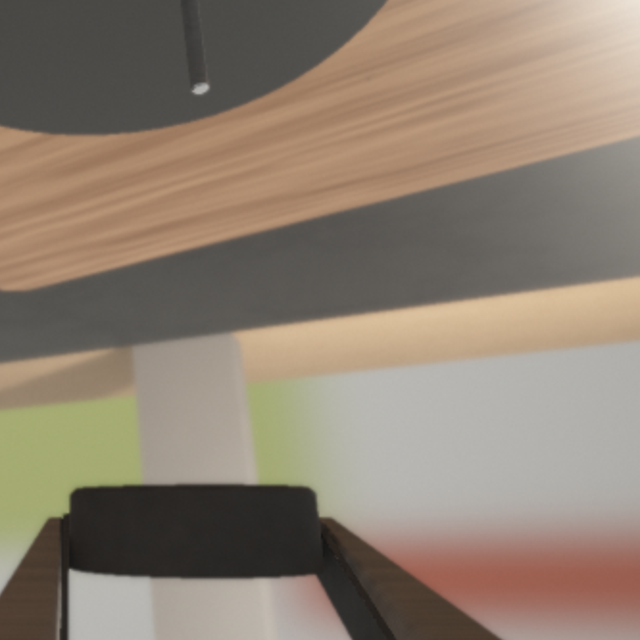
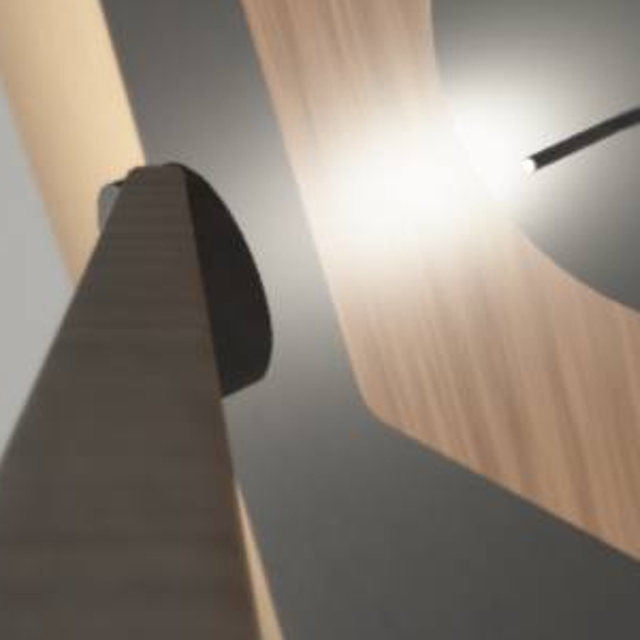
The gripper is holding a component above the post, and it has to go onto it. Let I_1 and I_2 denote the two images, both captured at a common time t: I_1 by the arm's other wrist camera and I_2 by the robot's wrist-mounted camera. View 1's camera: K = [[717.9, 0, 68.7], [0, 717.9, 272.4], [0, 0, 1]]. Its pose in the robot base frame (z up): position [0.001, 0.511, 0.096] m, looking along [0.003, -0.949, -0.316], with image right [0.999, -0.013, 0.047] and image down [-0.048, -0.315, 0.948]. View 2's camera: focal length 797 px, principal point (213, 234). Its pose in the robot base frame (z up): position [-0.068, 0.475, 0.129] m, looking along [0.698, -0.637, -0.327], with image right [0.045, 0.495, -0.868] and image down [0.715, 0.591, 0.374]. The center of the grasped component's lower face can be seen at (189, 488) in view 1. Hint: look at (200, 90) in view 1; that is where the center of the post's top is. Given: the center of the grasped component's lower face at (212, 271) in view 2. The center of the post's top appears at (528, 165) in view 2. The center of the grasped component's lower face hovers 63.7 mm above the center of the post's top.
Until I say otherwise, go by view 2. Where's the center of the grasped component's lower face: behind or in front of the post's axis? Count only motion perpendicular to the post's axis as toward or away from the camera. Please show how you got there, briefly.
View 2: leading end at (212, 271), post at (528, 165)
View 1: leading end at (189, 488), post at (200, 90)
Let g be the gap along the axis, d the offset away from view 2's camera, and s the offset downward in view 2
s ≈ -5.5 mm
In view 2 it looks 44.4 mm out along the axis: 0.76 g + 0.65 d + 0.02 s = 44.4
In view 1 it looks -8.0 mm across the axis (right is positive): 0.63 d + 0.78 s = -8.0
Solving: g = 63.6 mm, d = -5.9 mm
So: in front
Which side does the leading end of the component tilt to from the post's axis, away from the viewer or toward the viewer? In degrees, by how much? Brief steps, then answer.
Leading end at (212, 271)
10 mm back along its center line: (150, 297)
If it were straight, that would be at (150, 299)
The difference has a component of 0.6 px toward the viewer
At about 1.64 px/mm, that's 0.6 / 1.64 = 0.4 mm
Its tail end leans asin(0.4 / 10) = 2° that way, so its leading end points away from the viewer
So: 2° away
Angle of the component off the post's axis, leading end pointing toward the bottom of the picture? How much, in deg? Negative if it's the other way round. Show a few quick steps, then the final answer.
Leading end at (212, 271)
10 mm back along its center line: (150, 297)
If it were straight, that would be at (150, 299)
The difference has a component of 2.0 px toward the top of the picture
At about 7.13 px/mm, that's 2.0 / 7.13 = 0.3 mm
Its tail end leans asin(0.3 / 10) = 2° that way, so its leading end points toward the bottom of the picture
So: 2
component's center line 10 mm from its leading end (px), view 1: (193, 564)
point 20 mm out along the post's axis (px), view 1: (213, 199)
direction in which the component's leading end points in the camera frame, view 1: [0.00, -0.95, 0.32]
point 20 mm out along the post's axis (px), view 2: (440, 206)
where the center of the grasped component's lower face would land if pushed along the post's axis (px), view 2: (536, 126)
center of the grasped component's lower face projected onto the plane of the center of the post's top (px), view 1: (151, 95)
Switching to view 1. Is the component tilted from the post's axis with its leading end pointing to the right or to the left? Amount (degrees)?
3° right
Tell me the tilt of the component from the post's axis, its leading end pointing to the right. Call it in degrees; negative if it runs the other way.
3
